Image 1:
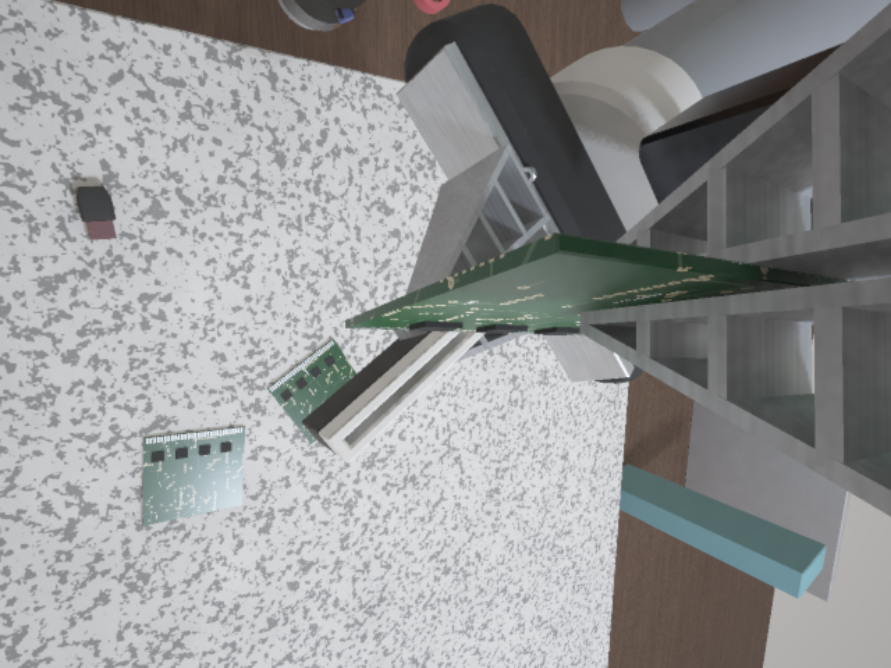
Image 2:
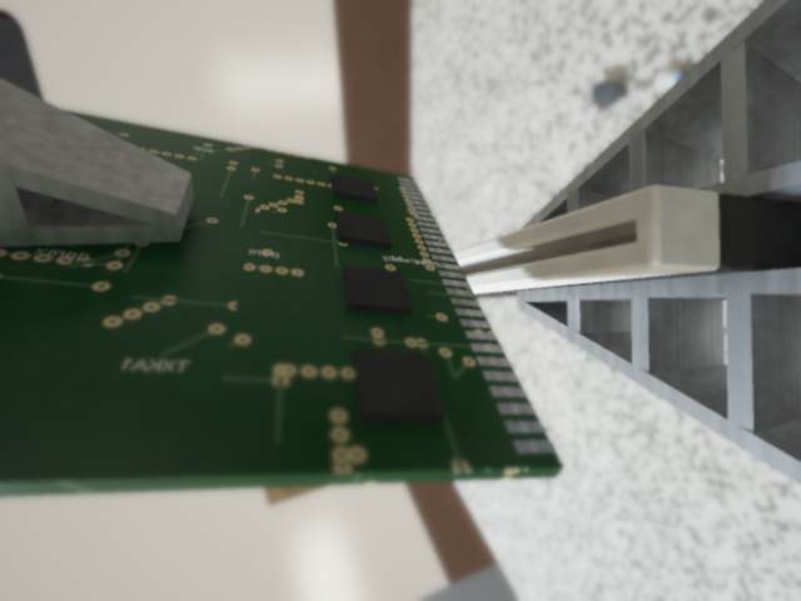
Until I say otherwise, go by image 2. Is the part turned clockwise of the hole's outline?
Yes.
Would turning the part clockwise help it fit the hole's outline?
No.
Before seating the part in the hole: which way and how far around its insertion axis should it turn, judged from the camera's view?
counterclockwise 40°
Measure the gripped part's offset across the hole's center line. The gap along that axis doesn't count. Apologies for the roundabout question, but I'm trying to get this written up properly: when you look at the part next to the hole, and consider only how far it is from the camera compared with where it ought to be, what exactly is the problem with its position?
It's too close to the camera
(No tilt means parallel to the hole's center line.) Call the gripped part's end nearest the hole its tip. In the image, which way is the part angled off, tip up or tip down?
Tip down
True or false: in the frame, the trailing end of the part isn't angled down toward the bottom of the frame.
True
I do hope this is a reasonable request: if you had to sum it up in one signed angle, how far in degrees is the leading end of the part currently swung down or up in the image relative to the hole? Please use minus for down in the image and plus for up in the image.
-5°
